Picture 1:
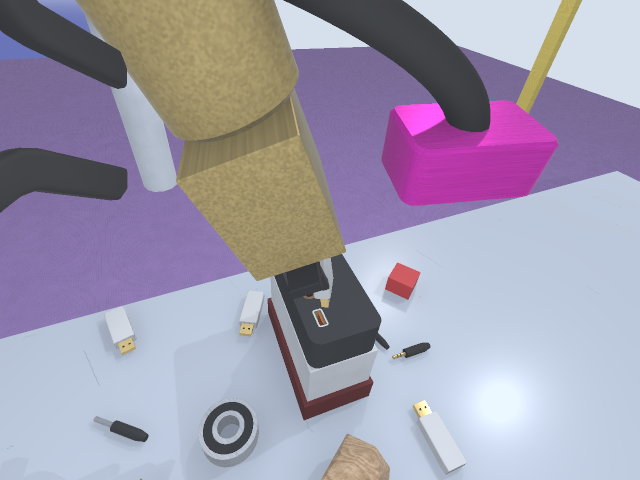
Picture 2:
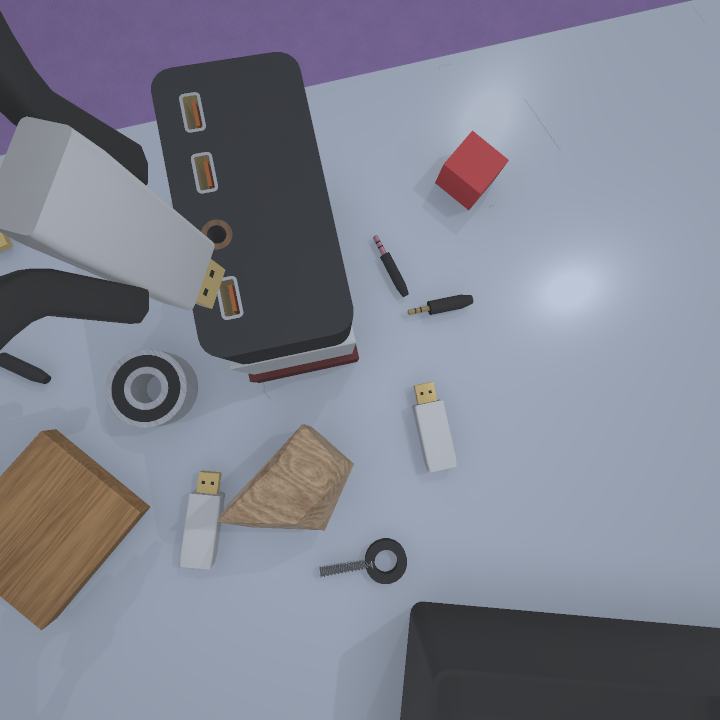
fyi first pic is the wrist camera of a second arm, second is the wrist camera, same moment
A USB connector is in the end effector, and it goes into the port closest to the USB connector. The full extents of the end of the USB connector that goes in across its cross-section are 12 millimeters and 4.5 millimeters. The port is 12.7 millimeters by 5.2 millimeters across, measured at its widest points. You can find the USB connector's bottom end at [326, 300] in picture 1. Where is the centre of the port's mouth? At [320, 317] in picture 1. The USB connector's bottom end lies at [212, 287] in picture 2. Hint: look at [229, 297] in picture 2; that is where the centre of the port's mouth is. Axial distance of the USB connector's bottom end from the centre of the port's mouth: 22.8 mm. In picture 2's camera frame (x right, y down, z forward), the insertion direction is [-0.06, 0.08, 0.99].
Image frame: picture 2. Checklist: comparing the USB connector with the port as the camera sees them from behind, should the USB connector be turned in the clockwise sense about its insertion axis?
No
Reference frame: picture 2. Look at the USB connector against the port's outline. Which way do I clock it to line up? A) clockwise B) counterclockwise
B
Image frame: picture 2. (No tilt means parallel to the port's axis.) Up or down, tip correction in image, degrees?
Up 2°
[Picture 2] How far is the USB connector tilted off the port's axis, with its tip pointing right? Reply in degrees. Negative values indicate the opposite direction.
10
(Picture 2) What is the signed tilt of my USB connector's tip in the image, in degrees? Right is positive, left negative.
10°
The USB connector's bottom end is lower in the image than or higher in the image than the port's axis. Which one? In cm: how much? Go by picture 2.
0.3 cm lower
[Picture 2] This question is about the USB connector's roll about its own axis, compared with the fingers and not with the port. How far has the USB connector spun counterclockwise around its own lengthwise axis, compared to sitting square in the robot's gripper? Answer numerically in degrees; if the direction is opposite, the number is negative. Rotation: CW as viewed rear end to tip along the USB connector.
-16
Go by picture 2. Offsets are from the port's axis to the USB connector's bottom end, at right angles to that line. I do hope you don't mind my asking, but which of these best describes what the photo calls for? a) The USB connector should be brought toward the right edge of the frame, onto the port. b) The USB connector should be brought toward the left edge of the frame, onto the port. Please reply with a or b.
b
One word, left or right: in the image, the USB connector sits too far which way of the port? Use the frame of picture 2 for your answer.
right
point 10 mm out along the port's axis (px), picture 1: [321, 308]
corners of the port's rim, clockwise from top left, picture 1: [313, 311], [320, 309], [327, 324], [320, 326]
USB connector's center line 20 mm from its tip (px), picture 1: [322, 279]
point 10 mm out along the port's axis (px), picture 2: [220, 290]
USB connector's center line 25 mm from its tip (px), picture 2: [153, 251]
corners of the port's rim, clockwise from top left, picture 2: [218, 281], [233, 278], [240, 314], [225, 317]
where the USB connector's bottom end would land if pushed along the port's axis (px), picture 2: [234, 305]
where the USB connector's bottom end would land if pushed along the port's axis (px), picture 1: [323, 320]
